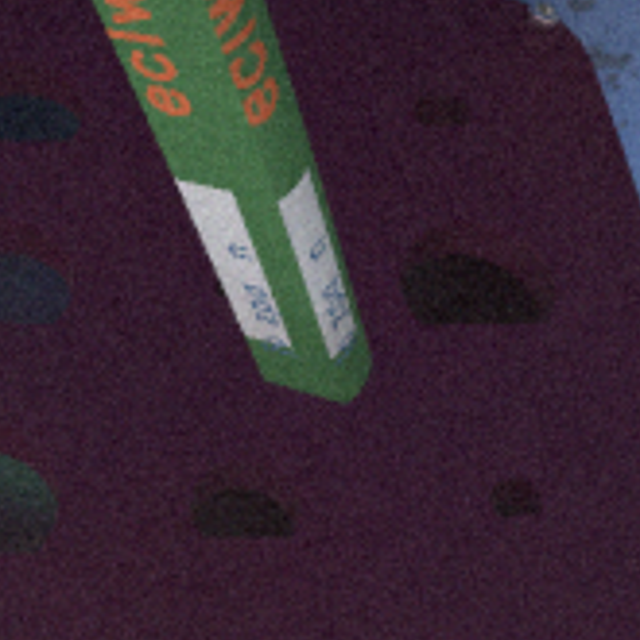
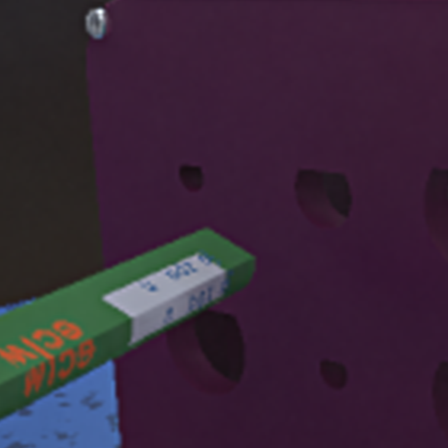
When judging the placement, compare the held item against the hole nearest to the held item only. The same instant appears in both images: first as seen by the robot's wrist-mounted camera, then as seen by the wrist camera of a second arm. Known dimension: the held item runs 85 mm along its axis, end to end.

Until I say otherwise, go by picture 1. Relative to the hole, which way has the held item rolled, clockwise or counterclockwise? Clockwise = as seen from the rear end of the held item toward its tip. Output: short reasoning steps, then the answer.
Across its tip, its midline runs from [275, 356] to [361, 380]
Matched to the hole, that would run from [271, 375] to [364, 361]
So it's rolled about 27° clockwise
So: Clockwise
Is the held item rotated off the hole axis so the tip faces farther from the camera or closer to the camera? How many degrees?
Farther, 7°
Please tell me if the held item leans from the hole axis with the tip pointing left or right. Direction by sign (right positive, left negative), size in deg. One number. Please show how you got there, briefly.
Tip at [317, 368]
30 mm back along its center line: [249, 180]
If it were straight, that would be at [363, 152]
The difference has a component of 107.7 px left
At about 13.13 px/mm, that's 107.7 / 13.13 = 8.2 mm
Its rear end leans asin(8.2 / 30) = 16° that way, so its tip points right
So: 16
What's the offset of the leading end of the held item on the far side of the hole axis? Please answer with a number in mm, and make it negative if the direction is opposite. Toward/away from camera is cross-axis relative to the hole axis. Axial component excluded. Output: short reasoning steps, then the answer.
Picture 1: tip at [317, 368], hole at [245, 507]
Picture 2: tip at [224, 258], hole at [322, 193]
Let g be the gap along the axis, d the offset away from picture 1's camera, and s the offset to the right in picture 1
s ≈ 4.0 mm
In picture 1 it looks 14.1 mm out along the axis: 0.45 g + 0.89 d - 0.03 s = 14.1
In picture 2 it looks 16.4 mm out along the axis: 0.68 g + 0.39 d + 0.62 s = 16.4
Solving: g = 15.9 mm, d = 7.9 mm
So: 7.9
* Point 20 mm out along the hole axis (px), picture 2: [229, 223]
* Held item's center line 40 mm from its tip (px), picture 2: [59, 337]
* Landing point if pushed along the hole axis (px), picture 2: [297, 232]
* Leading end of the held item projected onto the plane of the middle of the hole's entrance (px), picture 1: [298, 449]
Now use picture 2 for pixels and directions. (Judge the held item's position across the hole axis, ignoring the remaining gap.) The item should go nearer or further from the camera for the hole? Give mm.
Nearer, 7.8 mm.
